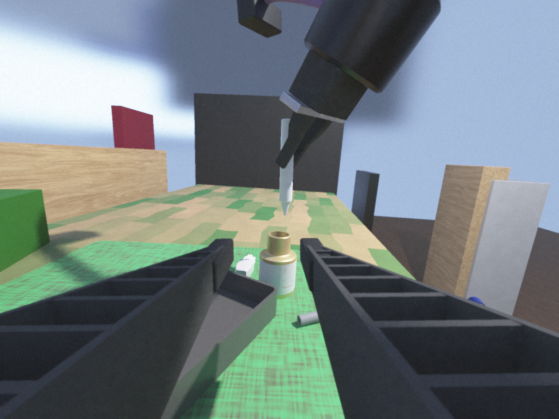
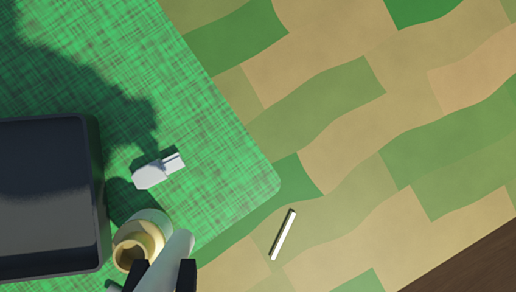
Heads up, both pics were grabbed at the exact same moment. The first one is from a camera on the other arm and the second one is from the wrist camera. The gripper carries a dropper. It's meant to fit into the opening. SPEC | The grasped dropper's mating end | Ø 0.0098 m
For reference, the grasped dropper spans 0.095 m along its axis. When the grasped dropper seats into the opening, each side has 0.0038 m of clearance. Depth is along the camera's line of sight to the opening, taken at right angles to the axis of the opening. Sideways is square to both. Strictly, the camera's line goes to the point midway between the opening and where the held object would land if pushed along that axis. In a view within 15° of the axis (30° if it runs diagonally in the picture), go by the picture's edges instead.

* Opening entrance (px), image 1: (279, 234)
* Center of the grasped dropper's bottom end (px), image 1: (285, 215)
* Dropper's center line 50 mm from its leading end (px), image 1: (286, 167)
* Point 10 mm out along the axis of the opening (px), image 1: (280, 223)
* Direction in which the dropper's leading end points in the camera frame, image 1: [-0.03, 0.97, 0.26]
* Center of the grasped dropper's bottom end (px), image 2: (187, 230)
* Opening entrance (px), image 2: (130, 256)
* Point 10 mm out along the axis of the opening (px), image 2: (125, 263)
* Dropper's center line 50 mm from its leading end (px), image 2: (167, 267)
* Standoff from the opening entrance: 8.3 mm
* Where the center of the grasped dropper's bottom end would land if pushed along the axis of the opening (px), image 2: (189, 226)
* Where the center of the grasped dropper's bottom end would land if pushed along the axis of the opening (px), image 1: (284, 223)
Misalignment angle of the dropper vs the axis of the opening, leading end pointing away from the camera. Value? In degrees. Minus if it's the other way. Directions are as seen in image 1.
2.8
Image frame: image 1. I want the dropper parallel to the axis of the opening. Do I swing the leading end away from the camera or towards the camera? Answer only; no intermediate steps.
Towards
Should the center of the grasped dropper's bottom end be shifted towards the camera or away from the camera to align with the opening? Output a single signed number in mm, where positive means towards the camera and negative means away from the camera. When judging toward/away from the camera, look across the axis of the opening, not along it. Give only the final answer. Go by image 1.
38.7
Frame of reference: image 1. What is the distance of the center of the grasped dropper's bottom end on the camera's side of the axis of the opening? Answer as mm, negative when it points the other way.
-38.7
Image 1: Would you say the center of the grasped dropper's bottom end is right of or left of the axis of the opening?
Right
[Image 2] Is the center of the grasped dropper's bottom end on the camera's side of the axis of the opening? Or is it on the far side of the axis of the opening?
Camera's side
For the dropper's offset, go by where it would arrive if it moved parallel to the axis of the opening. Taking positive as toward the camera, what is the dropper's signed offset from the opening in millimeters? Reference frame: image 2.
+32.6 mm
